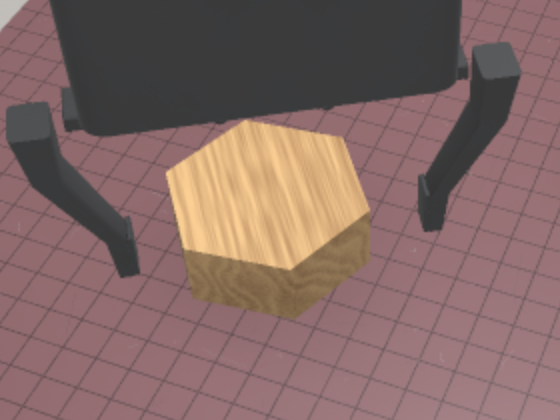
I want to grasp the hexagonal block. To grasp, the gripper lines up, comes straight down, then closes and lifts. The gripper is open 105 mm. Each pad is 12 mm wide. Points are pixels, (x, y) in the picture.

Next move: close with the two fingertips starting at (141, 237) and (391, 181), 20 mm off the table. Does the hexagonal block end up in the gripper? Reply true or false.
true
